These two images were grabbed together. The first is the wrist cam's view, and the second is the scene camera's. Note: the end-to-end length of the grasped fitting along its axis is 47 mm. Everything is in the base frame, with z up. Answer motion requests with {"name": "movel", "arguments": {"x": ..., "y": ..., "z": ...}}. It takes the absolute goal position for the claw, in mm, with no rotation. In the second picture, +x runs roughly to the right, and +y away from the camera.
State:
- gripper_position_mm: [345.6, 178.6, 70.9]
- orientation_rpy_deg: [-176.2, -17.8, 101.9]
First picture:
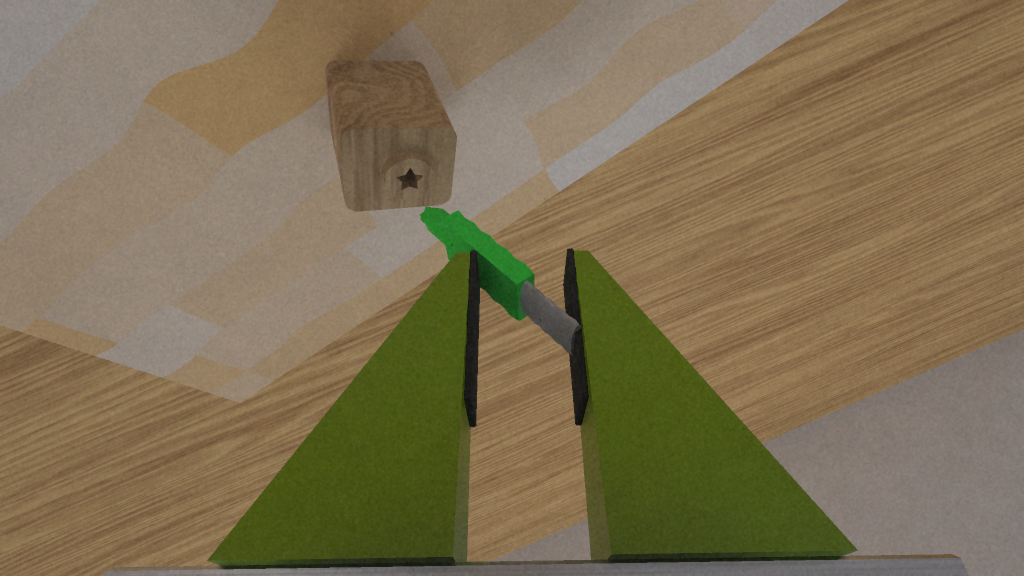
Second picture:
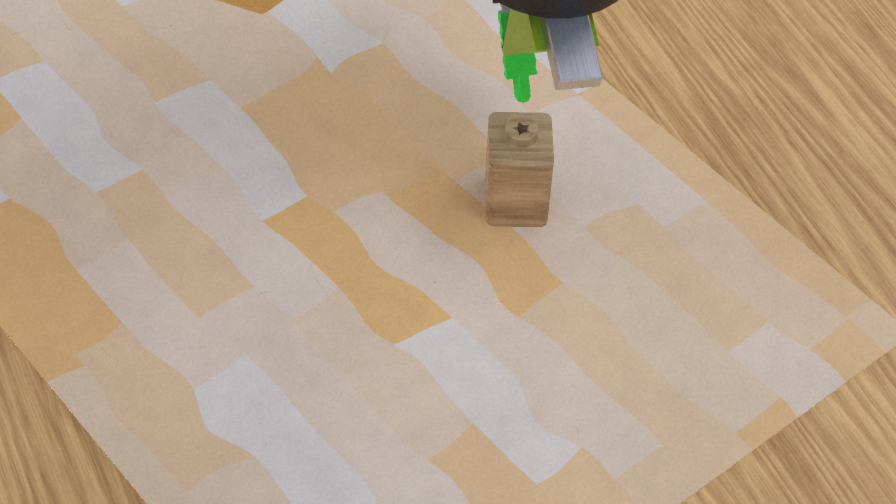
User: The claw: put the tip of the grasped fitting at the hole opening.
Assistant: {"name": "movel", "arguments": {"x": 345.8, "y": 177.3, "z": 58.8}}

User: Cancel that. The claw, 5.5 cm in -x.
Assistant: {"name": "movel", "arguments": {"x": 290.6, "y": 178.6, "z": 70.9}}
